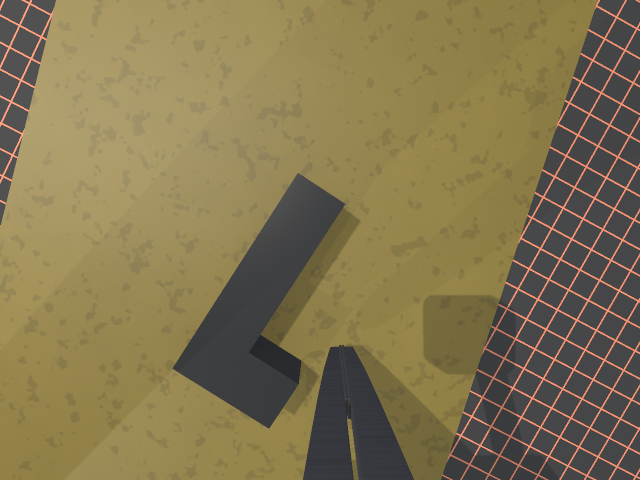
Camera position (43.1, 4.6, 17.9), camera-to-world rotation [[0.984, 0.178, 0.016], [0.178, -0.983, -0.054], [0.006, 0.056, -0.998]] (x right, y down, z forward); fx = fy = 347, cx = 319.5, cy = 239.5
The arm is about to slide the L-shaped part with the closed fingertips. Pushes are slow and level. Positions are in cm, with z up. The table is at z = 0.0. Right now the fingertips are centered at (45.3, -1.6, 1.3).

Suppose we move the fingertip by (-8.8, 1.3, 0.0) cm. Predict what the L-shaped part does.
It slides, and turns clockwise by about 50° (seen from above).

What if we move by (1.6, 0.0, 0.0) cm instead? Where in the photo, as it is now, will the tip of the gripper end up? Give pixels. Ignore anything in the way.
(373, 359)

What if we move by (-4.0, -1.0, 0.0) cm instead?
(256, 359)
